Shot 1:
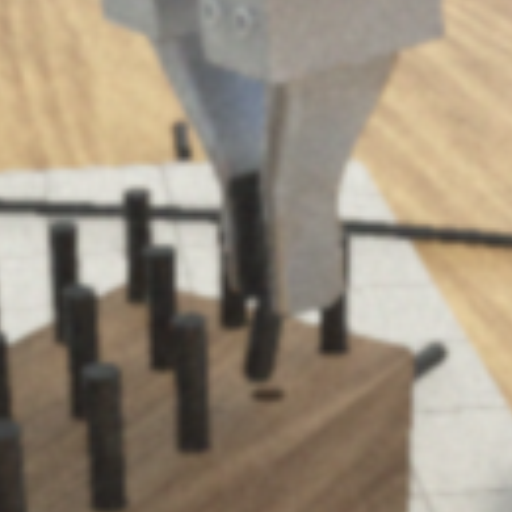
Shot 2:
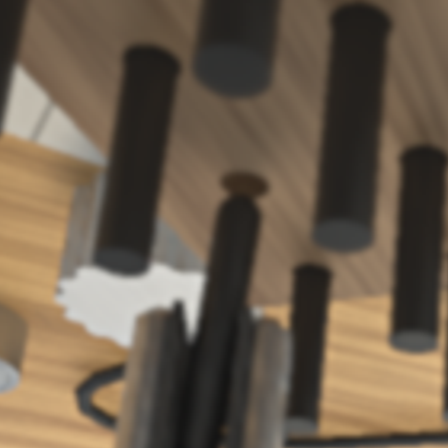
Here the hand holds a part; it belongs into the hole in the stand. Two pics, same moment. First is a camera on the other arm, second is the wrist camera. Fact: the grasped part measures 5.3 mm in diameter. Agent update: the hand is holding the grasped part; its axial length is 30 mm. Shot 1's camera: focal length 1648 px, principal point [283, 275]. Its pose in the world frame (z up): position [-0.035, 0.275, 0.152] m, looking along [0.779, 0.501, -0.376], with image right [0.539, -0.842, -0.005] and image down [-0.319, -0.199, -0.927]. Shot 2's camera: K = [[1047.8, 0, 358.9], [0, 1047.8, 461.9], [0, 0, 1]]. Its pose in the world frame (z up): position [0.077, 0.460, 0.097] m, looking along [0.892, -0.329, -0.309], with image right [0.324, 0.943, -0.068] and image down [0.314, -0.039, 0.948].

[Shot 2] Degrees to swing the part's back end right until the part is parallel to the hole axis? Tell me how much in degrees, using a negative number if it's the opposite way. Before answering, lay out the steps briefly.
Tip at [243, 195]
20 mm back along its center line: [211, 370]
If it were straight, that would be at [223, 362]
The difference has a component of 11.3 px left
At about 9.54 px/mm, that's 11.3 / 9.54 = 1.2 mm
Its back end leans asin(1.2 / 20) = 3° that way, so its tip points right
=> 3
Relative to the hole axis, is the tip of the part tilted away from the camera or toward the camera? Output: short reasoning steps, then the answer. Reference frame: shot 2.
Tip at [243, 195]
20 mm back along its center line: [211, 370]
If it were straight, that would be at [223, 362]
The difference has a component of 12.3 px away from the camera
At about 3.62 px/mm, that's 12.3 / 3.62 = 3.4 mm
Its back end leans asin(3.4 / 20) = 10° that way, so its tip points toward the camera
=> Toward
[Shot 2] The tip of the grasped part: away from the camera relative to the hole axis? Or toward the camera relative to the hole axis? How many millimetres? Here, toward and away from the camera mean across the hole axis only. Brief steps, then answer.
Shot 2: tip at [243, 195], hole at [245, 185]
Shot 1: tip at [255, 383], hole at [267, 394]
Let g be the gap along the axis, d the offset away from shot 2's camera, and s the offset to the right in shot 2
s ≈ -0.1 mm
In shot 2 it looks 1.1 mm out along the axis: 0.85 g + 0.53 d = 1.1
In shot 1 it looks -1.9 mm across the axis (right is positive): 0.88 d - 0.47 s = -1.9
Solving: g = 2.7 mm, d = -2.2 mm
=> 2.2 mm toward
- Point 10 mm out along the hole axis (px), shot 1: [267, 339]
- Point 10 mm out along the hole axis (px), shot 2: [235, 264]
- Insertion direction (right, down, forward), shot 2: [0.07, -0.95, 0.31]
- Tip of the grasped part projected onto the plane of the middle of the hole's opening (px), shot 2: [245, 174]
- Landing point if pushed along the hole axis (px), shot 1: [256, 397]
